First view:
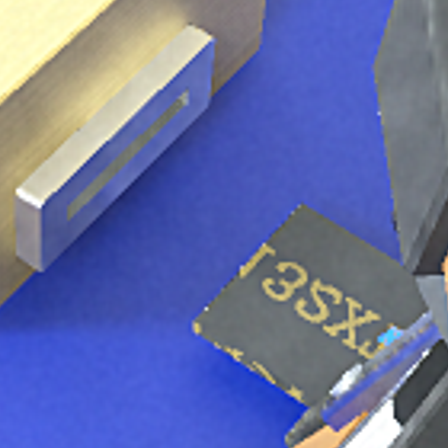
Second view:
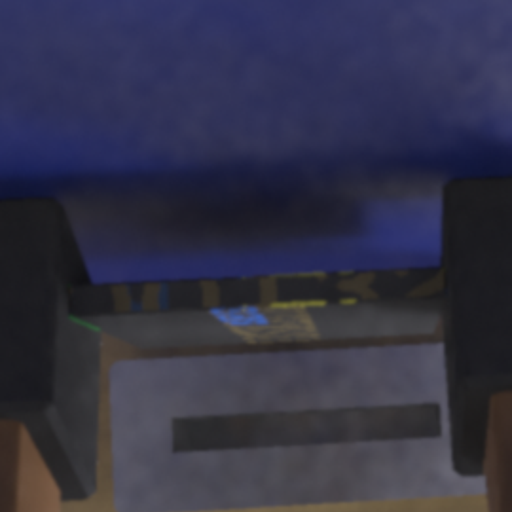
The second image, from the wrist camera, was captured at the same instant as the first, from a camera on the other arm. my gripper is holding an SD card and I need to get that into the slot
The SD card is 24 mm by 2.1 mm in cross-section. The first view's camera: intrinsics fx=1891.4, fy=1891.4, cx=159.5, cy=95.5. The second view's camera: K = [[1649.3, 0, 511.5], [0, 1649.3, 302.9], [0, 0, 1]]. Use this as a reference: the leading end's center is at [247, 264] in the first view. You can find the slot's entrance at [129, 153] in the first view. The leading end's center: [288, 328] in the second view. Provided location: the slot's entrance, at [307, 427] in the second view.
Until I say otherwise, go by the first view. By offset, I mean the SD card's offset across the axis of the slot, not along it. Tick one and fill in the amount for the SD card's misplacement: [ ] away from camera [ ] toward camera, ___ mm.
Away from camera, 6.9 mm
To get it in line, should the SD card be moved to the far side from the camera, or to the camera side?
To the camera side, 6.9 mm.
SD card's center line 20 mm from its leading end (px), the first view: [377, 347]
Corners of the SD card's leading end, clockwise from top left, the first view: [301, 202], [299, 211], [191, 330], [192, 320]
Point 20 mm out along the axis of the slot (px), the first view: [255, 232]
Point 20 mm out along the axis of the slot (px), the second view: [296, 423]
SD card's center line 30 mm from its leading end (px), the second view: [261, 294]
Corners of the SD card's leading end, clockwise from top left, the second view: [140, 323], [431, 308], [433, 333], [141, 348]
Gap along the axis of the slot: 19.4 mm
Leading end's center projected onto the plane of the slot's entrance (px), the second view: [299, 343]
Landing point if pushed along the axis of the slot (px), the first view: [128, 188]
